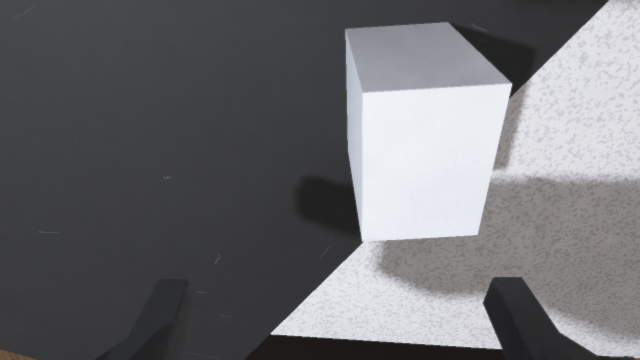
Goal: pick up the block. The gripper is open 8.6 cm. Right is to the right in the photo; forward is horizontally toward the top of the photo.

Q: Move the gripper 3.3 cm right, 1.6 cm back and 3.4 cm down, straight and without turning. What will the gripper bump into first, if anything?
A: Nothing

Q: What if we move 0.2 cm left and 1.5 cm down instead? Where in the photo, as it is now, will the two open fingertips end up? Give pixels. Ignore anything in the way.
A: [196, 254] and [463, 253]
